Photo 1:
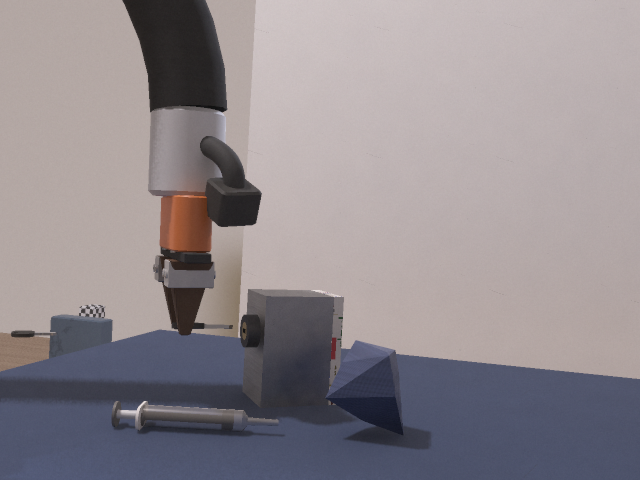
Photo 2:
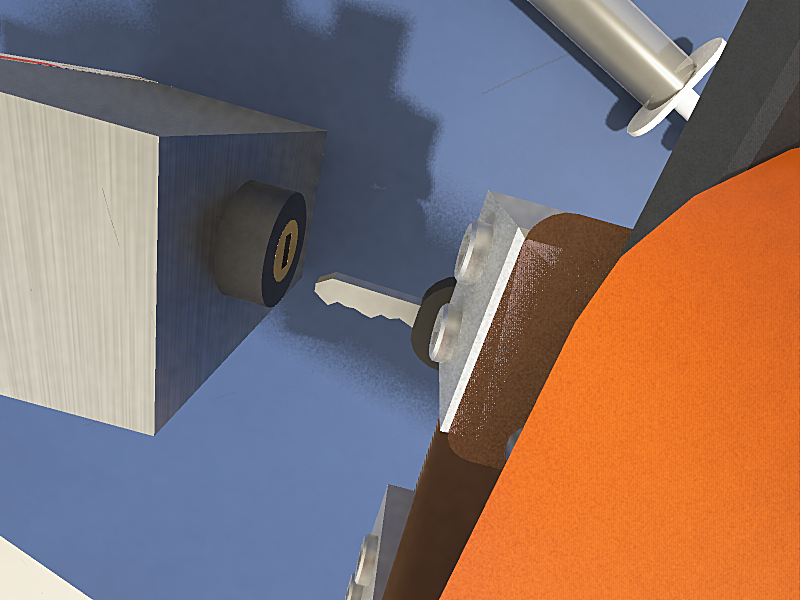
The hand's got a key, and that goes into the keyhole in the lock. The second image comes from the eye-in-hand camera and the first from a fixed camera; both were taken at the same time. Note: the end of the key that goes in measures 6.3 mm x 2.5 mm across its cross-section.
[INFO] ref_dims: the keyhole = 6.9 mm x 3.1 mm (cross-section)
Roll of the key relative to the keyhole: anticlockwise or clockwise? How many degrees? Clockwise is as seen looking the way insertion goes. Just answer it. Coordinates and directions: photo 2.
11° anticlockwise
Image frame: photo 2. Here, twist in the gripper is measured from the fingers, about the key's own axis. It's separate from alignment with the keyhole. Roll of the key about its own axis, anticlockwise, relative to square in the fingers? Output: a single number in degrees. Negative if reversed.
11
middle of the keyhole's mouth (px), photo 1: (244, 330)
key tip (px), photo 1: (232, 327)
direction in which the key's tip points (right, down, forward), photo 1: [0.94, 0.07, 0.34]
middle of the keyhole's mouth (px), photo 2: (286, 251)
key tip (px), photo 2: (317, 284)
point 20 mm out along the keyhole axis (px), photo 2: (386, 278)
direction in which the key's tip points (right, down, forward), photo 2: [-0.96, -0.30, 0.00]
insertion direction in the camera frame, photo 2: [-0.96, -0.27, -0.01]
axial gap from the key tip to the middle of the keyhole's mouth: 7.5 mm
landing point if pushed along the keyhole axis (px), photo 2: (279, 273)
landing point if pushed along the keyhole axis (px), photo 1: (243, 327)
